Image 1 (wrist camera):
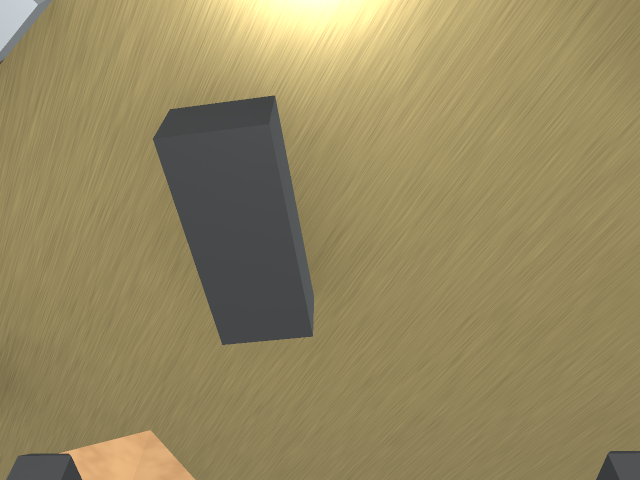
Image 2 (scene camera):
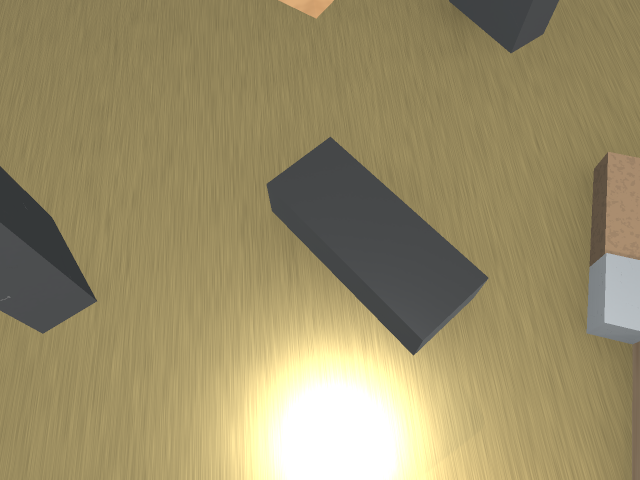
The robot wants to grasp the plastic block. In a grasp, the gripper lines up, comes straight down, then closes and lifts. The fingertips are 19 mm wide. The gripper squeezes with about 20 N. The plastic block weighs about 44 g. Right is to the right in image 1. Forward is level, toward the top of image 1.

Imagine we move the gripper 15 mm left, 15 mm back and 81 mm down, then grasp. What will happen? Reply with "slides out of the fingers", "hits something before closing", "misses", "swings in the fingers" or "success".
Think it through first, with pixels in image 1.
Open fingertips: [140, 273] and [435, 270]
Their height above the table: 16 mm
Way in: clear.
The fingers overlap it by 4 mm from their tips.
Width at the pads: 33 mm
Once gripped, the pads press on it head-on.
Weight: about 44 g
Center of mass: [246, 230], 12 mm horizontally from the middle of where it's gripped
The pads can hold that.
Answer: success

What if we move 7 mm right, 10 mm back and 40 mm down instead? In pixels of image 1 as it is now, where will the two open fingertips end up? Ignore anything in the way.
[179, 357] and [549, 354]

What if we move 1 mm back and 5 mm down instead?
[97, 459] and [580, 457]
